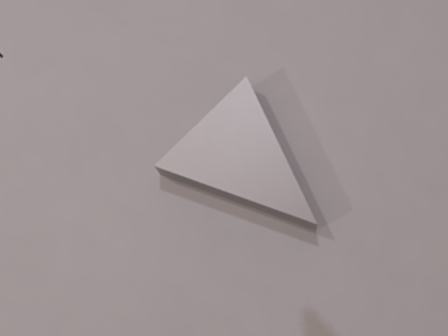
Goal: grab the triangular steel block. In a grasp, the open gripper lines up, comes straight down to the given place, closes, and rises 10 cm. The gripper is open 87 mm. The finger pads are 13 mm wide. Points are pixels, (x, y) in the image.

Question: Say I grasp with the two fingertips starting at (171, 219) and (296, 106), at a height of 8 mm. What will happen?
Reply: It's held firmly, and lifts cleanly.
